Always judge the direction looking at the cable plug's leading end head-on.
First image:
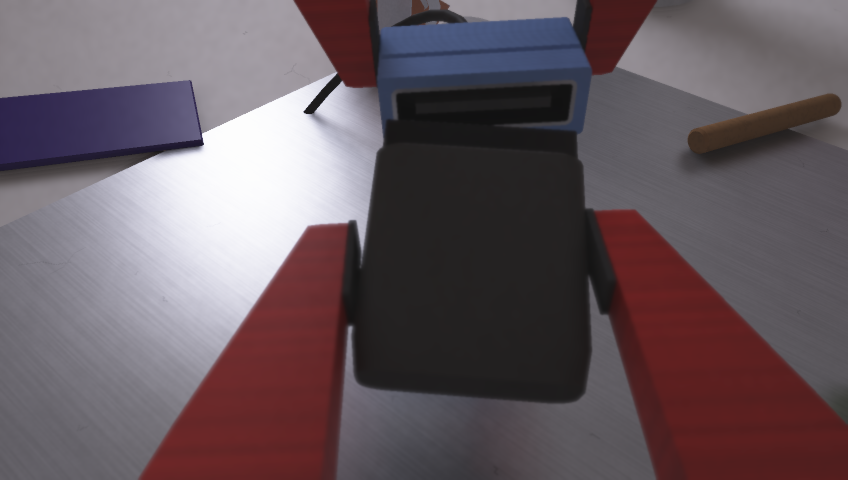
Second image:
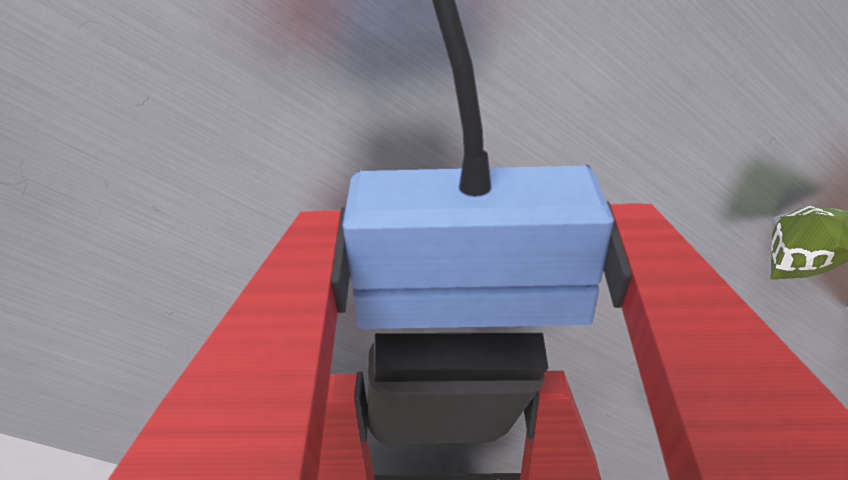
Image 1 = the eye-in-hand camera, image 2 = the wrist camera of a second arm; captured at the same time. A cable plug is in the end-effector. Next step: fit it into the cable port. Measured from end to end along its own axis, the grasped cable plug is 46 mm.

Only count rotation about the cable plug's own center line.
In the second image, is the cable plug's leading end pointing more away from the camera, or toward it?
Toward
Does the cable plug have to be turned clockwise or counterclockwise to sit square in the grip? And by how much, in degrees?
Clockwise, 2°
